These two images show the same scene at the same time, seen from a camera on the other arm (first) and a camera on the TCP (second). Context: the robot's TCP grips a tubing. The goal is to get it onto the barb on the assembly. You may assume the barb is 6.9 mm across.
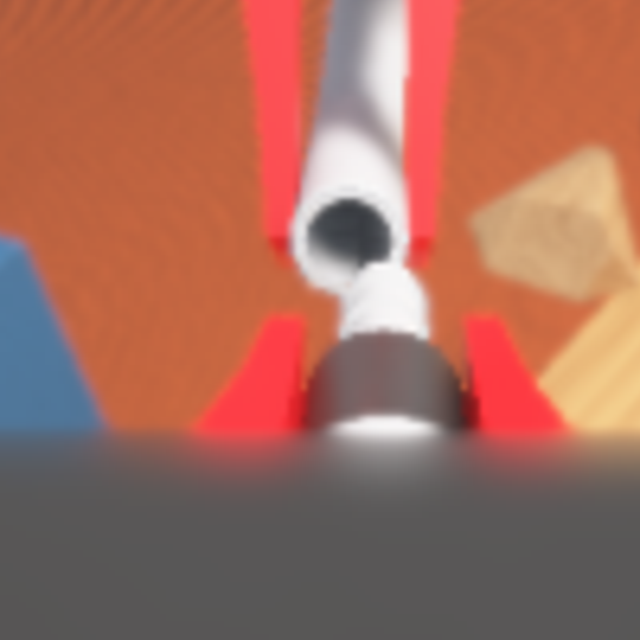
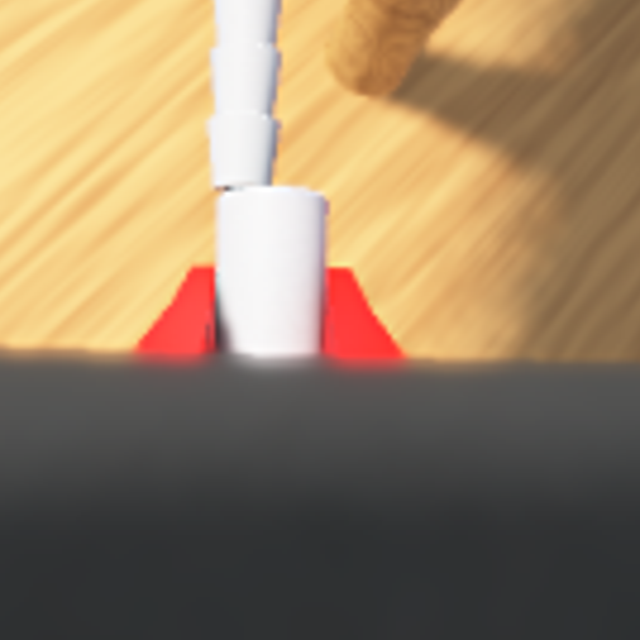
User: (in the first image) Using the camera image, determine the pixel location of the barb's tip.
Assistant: (383, 291)

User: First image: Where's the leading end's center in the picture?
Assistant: (349, 240)

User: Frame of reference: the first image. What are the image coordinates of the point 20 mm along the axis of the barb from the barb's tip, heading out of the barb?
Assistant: (383, 233)

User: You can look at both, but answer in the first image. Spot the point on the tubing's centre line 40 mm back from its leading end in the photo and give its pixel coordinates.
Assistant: (356, 148)

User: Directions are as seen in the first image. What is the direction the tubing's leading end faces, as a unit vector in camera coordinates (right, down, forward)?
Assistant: [0.00, 0.33, -0.95]

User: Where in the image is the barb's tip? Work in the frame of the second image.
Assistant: (242, 189)

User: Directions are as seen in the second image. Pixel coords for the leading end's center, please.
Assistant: (273, 196)

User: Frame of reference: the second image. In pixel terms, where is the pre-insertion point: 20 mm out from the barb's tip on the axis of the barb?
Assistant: (236, 403)

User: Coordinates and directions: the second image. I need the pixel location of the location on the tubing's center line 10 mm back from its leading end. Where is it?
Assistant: (270, 306)

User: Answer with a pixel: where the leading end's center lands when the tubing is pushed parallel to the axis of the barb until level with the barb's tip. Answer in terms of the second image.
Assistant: (273, 182)

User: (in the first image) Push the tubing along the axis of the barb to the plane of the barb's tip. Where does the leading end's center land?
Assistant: (348, 244)

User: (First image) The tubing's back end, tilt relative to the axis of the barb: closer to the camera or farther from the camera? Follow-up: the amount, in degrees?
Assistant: 0 degrees

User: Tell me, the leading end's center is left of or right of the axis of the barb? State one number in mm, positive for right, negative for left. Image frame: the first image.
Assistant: -3.1

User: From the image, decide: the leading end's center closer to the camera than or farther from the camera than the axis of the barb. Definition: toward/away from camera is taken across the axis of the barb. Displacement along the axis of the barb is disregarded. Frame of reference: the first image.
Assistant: closer

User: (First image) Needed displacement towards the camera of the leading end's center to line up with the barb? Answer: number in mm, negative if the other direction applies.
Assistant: -4.0
